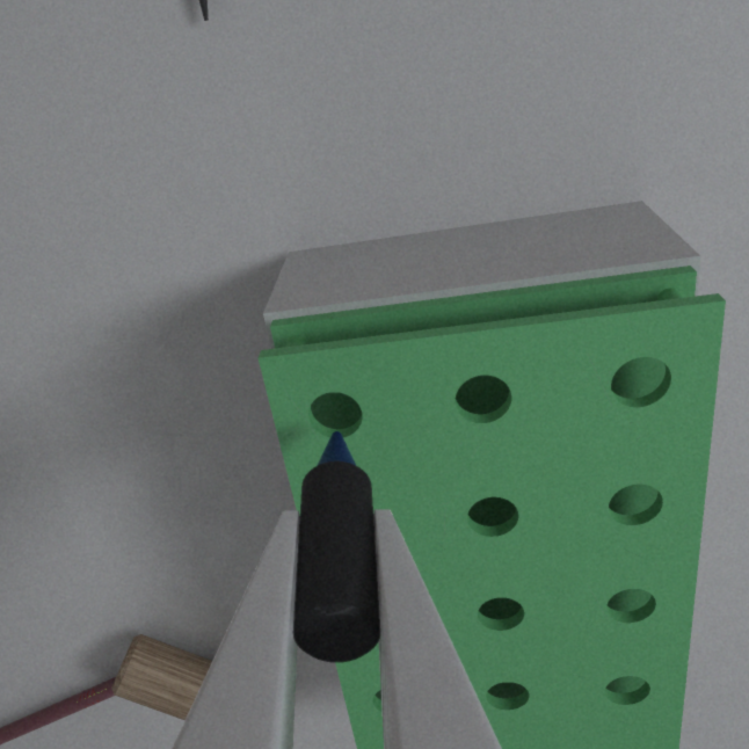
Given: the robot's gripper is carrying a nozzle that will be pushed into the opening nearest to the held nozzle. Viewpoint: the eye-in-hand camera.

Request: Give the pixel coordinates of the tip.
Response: [336, 435]
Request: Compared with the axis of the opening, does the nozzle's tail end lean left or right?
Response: Right
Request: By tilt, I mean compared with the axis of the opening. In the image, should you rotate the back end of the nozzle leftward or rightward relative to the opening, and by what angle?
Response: Leftward, 5.0°
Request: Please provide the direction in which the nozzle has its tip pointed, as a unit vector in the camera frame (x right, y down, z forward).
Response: [0.00, -0.57, 0.82]
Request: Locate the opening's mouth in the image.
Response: [335, 415]
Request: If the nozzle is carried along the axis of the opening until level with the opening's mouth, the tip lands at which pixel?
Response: [339, 415]
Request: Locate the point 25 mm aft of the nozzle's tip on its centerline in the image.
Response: [336, 514]
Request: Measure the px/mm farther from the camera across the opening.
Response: 3.8
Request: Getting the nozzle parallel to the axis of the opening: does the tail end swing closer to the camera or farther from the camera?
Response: Closer
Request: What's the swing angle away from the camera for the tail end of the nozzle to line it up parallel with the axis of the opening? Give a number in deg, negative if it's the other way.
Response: -3.0
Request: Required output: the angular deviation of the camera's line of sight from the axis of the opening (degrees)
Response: 31.6
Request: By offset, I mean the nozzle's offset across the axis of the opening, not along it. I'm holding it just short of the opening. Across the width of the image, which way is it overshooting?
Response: To the right.
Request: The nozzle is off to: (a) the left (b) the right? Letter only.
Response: b
